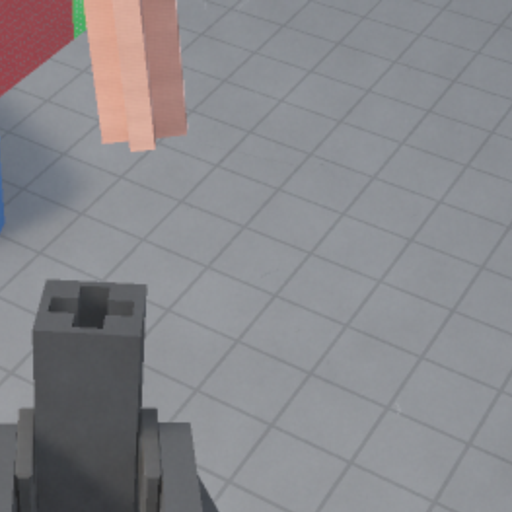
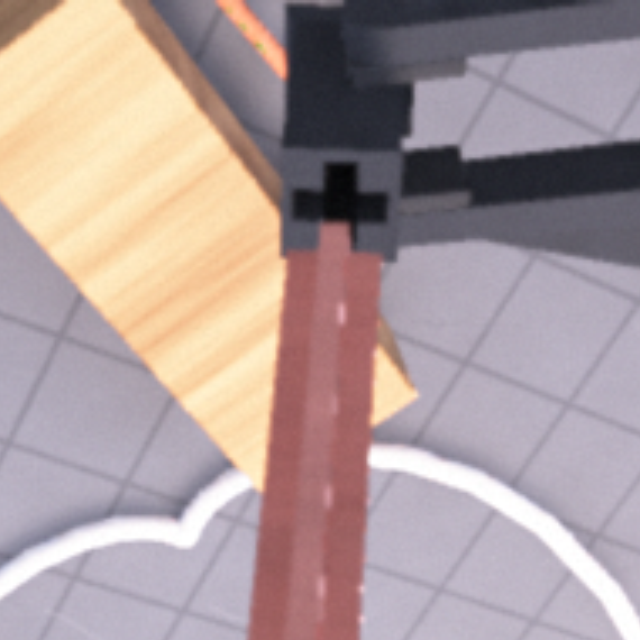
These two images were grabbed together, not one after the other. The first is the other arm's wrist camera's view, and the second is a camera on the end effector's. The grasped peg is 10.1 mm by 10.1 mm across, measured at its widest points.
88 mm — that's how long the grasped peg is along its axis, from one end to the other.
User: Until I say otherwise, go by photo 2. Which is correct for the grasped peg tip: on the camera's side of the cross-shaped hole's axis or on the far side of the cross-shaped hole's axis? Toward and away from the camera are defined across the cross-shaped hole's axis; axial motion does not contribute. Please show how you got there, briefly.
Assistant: Photo 2: tip at [334, 263], cross-shaped hole at [340, 206]
Photo 1: tip at [145, 135], cross-shaped hole at [91, 306]
Let g be the gap along the axis, d the offset away from photo 2's camera, and s the offset to the right in photo 2
s ≈ -0.2 mm
In photo 2 it looks 5.7 mm out along the axis: 0.47 g + 0.88 d = 5.7
In photo 1 it looks 20.4 mm out along the axis: 0.87 g + 0.07 d - 0.48 s = 20.4
Solving: g = 23.8 mm, d = -6.3 mm
So: Camera's side
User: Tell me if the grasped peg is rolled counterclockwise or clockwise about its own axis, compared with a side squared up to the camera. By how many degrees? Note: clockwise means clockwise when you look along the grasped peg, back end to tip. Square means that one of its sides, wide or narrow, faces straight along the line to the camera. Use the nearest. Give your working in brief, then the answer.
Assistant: Across its tip, its midline runs from [286, 261] to [381, 265]
Square to the camera, that would run from [286, 259] to [381, 266]
So it's rolled about 3° counterclockwise
So: Counterclockwise, 3°
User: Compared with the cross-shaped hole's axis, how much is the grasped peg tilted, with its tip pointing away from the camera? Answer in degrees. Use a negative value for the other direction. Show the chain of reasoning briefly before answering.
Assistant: Tip at [334, 263]
50 mm back along its center line: [305, 617]
If it were straight, that would be at [312, 557]
The difference has a component of 64.2 px away from the camera
At about 8.7 px/mm, that's 64.2 / 8.7 = 7.4 mm
Its back end leans asin(7.4 / 50) = 9° that way, so its tip points towards the camera
So: -9
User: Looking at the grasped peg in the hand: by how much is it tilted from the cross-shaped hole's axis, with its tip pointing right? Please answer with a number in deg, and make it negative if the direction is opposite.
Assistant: 0
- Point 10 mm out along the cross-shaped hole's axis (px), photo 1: [92, 237]
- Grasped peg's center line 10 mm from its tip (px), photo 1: [135, 49]
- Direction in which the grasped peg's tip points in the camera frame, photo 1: [0.14, 0.80, 0.58]
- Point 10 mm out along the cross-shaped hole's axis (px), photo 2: [336, 250]
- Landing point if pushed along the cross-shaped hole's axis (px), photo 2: [342, 156]
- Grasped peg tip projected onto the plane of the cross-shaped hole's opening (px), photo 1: [138, 309]
